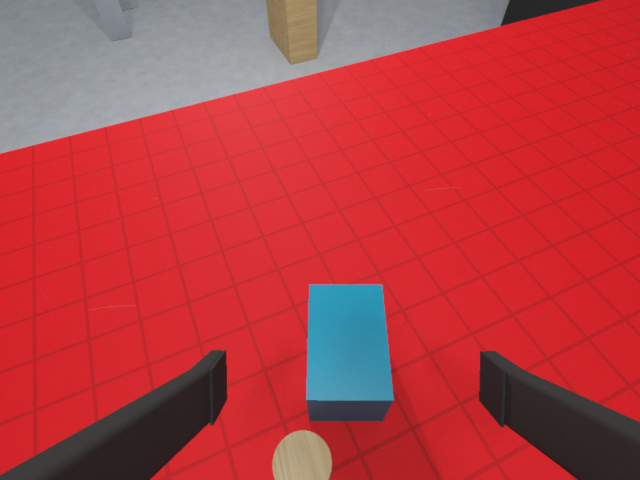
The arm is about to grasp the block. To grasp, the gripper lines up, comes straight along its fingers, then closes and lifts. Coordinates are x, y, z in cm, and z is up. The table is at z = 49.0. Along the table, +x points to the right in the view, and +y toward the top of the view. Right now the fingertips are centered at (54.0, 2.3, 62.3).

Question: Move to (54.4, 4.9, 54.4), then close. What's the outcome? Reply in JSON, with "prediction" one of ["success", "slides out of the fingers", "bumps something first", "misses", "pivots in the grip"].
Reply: {"prediction": "success"}
